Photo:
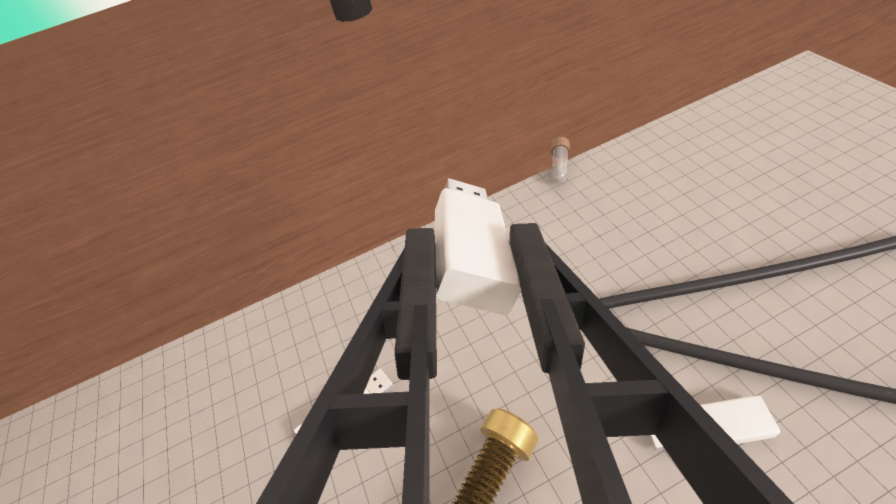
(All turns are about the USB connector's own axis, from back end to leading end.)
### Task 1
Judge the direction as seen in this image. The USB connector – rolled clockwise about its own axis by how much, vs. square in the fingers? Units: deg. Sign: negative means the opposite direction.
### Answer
20

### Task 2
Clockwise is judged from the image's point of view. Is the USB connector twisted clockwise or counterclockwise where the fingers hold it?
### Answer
clockwise
